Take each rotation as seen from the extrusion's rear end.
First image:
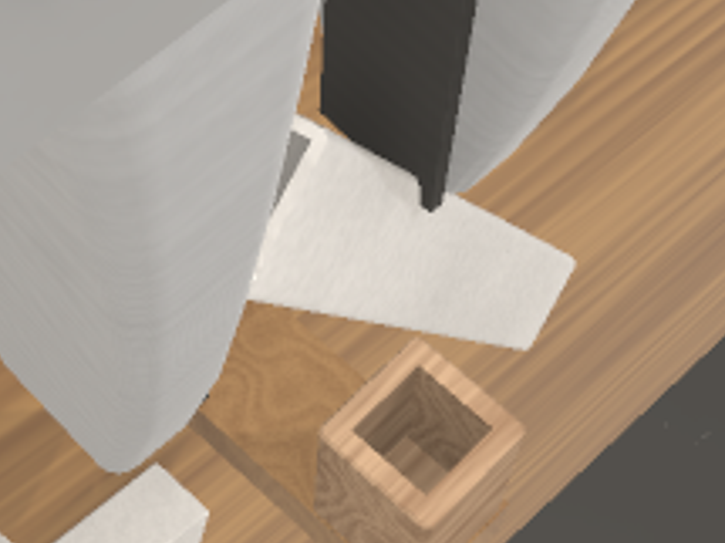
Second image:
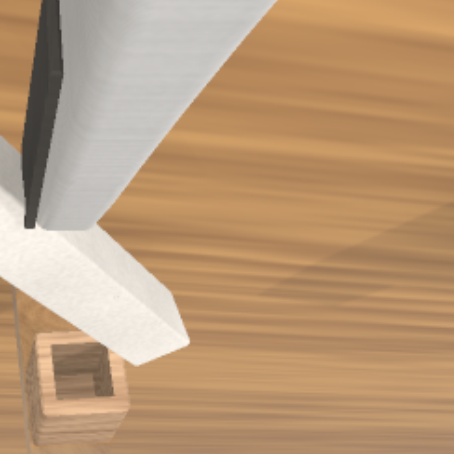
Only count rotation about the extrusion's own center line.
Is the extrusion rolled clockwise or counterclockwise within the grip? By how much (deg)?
Counterclockwise, 15.4 degrees
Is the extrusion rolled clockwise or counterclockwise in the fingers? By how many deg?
Counterclockwise, 15.4 degrees
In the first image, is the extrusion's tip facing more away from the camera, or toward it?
Away
